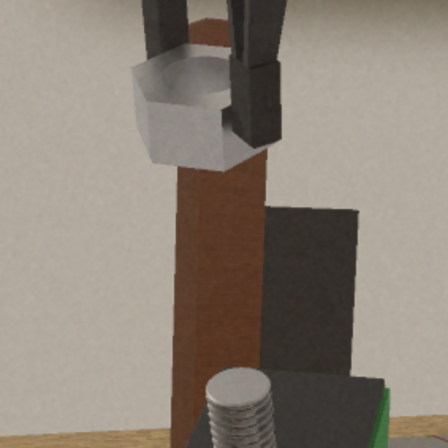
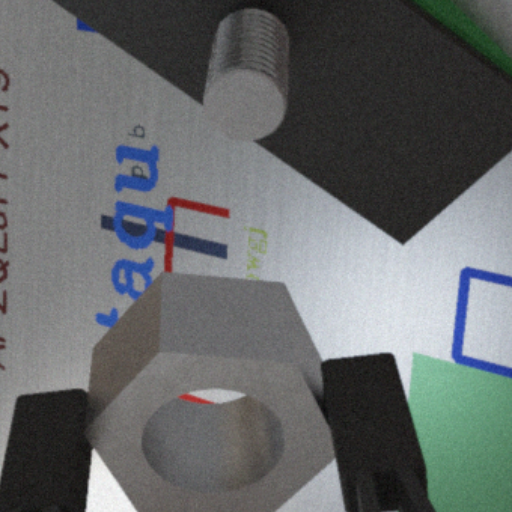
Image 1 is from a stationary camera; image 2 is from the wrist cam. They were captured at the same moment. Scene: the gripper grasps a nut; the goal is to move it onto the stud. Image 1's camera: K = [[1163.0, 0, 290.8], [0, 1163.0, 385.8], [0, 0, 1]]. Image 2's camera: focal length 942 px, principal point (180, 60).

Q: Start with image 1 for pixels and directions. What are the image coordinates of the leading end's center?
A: (205, 136)

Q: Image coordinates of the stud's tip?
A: (237, 385)

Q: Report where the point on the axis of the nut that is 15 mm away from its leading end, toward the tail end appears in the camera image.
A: (202, 82)

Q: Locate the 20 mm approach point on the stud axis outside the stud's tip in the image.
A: (231, 328)

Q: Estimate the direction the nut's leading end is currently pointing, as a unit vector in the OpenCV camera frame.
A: [0.00, 0.75, 0.66]

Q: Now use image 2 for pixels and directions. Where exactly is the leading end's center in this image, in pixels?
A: (210, 356)

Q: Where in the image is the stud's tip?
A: (244, 106)

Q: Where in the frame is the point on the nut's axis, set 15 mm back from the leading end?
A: (212, 431)

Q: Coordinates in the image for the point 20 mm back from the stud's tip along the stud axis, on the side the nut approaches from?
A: (239, 153)

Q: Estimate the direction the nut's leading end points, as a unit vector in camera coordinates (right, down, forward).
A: [0.00, -0.44, 0.90]

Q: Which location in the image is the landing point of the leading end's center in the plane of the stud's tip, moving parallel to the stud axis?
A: (239, 107)

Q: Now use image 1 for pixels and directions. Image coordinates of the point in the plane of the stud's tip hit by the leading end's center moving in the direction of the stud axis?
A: (235, 383)

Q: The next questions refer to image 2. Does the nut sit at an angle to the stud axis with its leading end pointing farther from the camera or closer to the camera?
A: Farther

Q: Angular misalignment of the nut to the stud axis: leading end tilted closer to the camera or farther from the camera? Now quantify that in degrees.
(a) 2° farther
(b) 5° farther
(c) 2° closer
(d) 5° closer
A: a

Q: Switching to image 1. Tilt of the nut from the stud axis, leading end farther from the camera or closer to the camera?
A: Farther

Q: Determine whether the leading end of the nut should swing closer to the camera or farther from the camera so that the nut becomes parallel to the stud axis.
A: Closer
